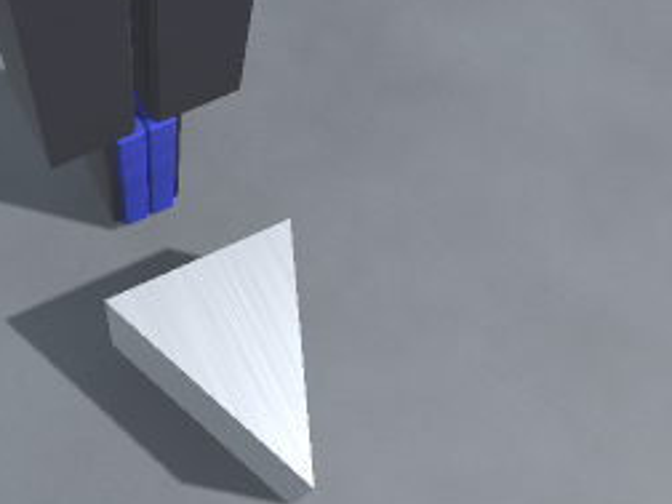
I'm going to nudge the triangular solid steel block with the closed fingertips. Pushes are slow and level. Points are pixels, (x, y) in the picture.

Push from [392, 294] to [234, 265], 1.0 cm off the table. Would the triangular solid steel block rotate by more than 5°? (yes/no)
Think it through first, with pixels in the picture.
In the picture, it goes mostly left.
The center of mass is at [229, 354]. Projected to the push's height, it's at [227, 360].
The push's line passes above the center of mass.
Pushing left, above the center of mass, turns it counterclockwise.
Answer: yes
